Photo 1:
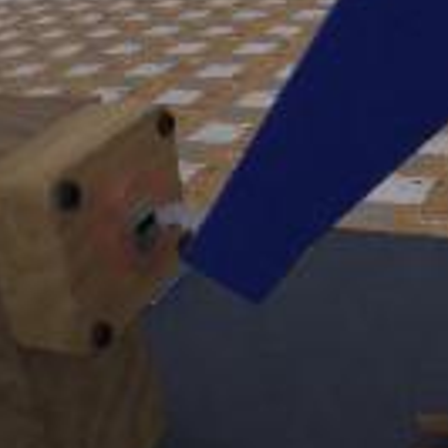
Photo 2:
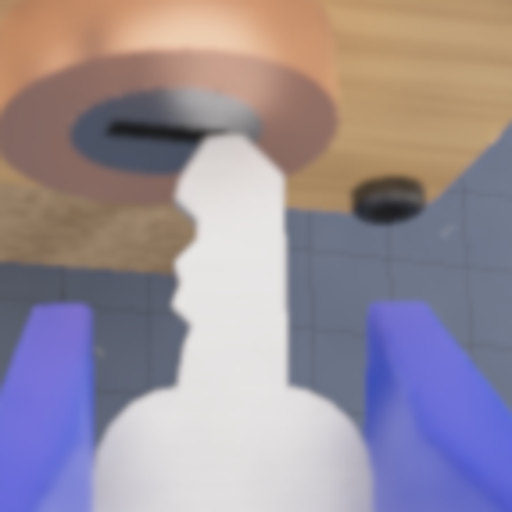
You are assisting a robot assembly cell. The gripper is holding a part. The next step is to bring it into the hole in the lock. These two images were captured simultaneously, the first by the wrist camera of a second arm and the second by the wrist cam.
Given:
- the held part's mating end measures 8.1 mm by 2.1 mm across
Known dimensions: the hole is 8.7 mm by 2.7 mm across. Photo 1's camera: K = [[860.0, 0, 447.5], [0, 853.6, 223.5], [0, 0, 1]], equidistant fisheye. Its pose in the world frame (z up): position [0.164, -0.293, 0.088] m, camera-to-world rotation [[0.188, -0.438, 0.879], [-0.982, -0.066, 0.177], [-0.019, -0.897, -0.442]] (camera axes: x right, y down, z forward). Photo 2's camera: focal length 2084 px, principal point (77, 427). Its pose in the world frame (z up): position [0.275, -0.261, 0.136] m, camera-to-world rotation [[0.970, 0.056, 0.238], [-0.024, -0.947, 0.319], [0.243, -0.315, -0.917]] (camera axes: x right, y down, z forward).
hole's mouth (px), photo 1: (146, 223)
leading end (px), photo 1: (156, 214)
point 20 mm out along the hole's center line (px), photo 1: (223, 229)
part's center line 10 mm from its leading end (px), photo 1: (194, 222)
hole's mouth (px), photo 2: (165, 132)
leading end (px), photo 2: (224, 141)
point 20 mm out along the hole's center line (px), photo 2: (176, 391)
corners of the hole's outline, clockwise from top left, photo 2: (112, 118), (228, 129), (217, 146), (102, 135)
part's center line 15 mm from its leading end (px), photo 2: (228, 341)
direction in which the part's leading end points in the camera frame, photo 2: [0.00, -0.98, 0.18]
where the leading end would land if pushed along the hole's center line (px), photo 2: (224, 137)
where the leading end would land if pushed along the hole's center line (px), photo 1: (155, 214)
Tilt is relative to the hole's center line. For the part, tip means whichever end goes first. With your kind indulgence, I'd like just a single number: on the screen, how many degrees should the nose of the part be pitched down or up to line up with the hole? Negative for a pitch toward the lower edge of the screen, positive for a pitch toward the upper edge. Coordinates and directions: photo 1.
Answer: -7°
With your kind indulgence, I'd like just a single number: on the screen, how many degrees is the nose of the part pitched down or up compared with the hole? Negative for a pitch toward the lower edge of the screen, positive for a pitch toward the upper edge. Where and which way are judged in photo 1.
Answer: +7°
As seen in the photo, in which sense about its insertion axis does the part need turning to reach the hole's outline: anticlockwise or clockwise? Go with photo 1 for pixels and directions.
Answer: clockwise
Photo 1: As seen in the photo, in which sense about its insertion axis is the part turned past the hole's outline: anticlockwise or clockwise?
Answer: anticlockwise
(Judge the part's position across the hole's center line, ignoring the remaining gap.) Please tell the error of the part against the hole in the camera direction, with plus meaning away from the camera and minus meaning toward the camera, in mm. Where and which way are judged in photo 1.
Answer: +3.9 mm
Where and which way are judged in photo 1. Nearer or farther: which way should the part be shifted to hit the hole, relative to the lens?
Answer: Nearer
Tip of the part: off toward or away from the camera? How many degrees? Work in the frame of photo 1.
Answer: Toward, 5°
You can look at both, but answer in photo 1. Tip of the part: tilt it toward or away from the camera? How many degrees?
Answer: Away, 5°
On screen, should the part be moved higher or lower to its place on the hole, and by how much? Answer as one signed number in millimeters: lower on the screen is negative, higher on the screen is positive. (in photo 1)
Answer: -2.2 mm
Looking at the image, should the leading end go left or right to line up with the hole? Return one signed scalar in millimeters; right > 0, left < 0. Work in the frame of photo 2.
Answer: -4.3
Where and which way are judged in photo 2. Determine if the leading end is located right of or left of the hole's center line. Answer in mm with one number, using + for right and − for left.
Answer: 4.3
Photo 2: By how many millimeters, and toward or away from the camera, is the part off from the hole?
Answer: 1.3 mm away from the camera.
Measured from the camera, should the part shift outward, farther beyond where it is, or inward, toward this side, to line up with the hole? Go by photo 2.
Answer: Inward
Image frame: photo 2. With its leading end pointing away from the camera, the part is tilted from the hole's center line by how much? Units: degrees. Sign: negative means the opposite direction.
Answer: -8
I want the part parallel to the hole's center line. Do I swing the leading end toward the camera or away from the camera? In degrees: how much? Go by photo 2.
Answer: 8° away
